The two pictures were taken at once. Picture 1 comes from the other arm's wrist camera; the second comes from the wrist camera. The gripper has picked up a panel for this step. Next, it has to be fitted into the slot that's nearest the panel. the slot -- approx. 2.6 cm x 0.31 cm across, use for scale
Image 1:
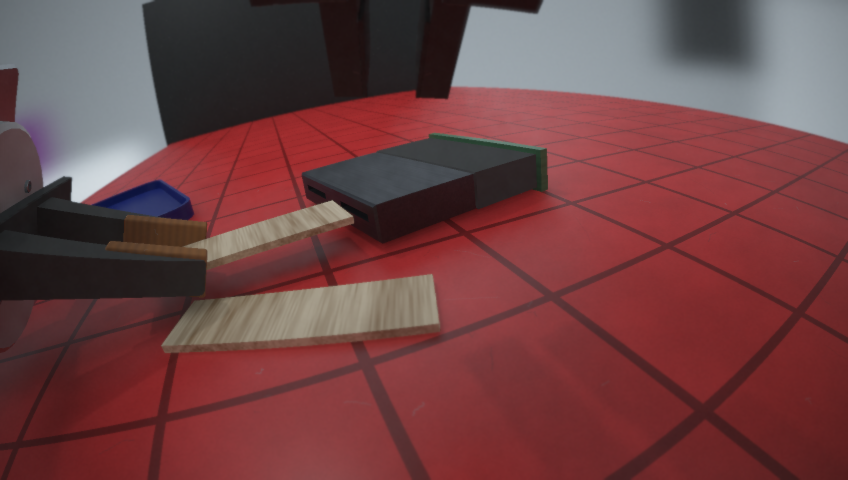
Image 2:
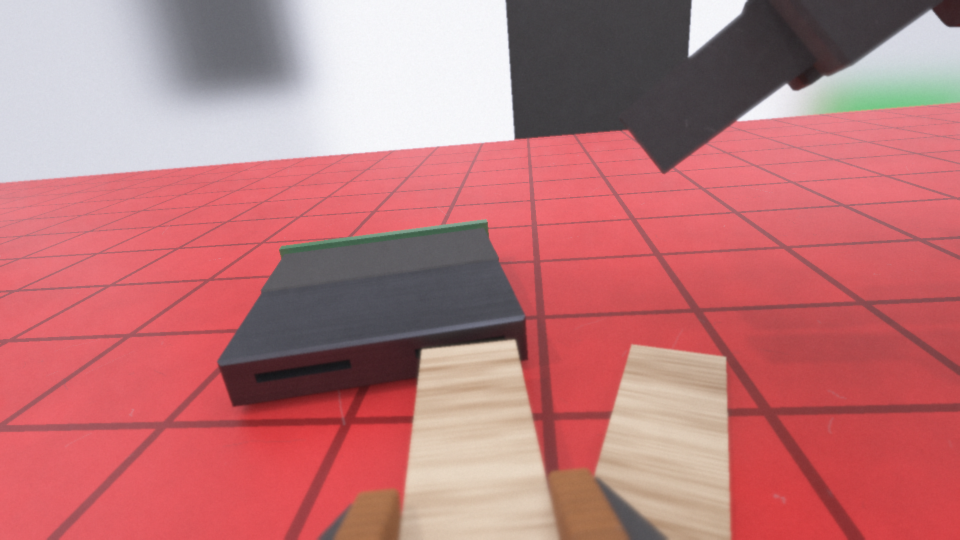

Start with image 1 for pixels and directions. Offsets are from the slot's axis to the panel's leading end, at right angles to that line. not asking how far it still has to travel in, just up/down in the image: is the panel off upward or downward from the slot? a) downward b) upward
b
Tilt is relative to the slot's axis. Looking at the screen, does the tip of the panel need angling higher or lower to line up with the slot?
Higher
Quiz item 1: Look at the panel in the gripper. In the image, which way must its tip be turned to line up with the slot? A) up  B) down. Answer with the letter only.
A
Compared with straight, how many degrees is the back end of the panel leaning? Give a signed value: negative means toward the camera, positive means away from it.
+5°
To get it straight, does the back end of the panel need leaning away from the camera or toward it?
Toward the camera
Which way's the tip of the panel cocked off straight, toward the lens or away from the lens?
Toward
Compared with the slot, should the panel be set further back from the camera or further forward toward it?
Further back
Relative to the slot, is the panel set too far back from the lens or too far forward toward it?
Too far forward toward the lens, 2.6 mm.
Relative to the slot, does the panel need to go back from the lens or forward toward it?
Back from the lens, 2.6 mm.
